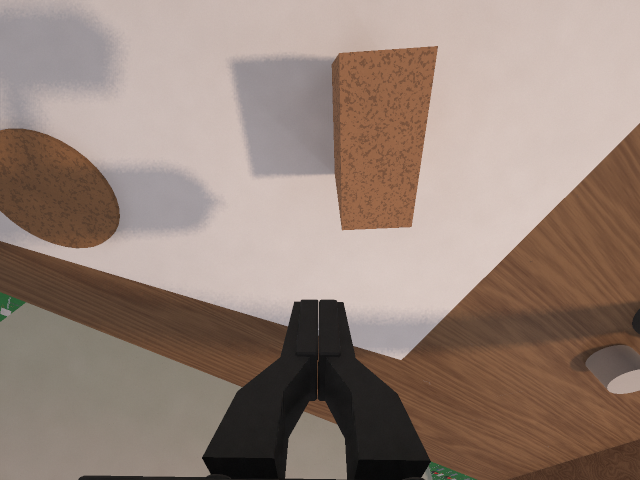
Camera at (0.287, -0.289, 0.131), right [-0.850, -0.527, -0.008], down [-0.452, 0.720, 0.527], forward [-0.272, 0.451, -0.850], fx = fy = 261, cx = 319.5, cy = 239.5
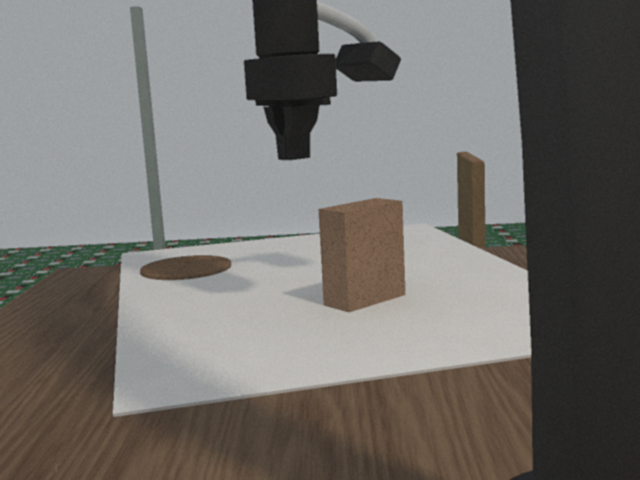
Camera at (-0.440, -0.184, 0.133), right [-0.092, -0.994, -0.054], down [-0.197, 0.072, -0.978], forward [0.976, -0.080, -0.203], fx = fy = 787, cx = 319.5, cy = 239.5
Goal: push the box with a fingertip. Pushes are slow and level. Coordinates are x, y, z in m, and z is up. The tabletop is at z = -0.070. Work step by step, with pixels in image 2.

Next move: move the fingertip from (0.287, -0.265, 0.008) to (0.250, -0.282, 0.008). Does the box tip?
Center of mass: (363, 253)
Path: (341, 211) to (364, 217)
The push is 0.078 m up, and the edge of the base is 0.018 m past the center of mass.
Tipping takes table friction over about 0.2, and most tables have more.
Answer: Yes
